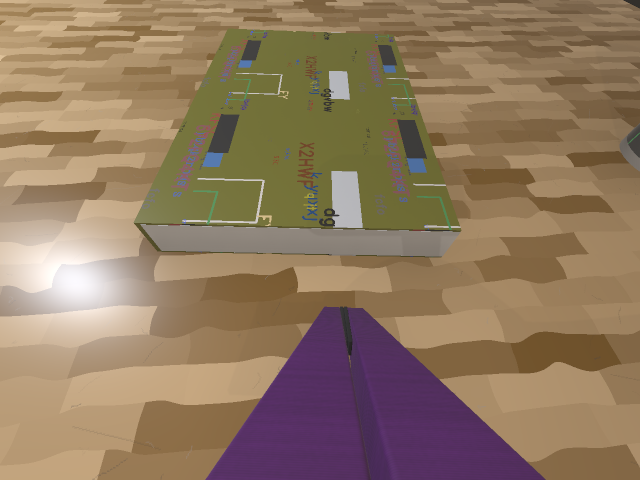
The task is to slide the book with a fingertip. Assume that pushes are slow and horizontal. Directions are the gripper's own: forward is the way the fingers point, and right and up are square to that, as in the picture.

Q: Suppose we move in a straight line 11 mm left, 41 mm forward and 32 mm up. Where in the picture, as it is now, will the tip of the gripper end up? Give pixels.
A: (318, 203)

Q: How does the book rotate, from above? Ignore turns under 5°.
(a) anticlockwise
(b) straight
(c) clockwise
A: b

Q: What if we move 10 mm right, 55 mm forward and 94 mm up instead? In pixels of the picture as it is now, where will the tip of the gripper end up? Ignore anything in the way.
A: (369, 61)

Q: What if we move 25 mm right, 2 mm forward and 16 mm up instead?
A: (417, 274)

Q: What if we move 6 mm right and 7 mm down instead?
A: (357, 330)
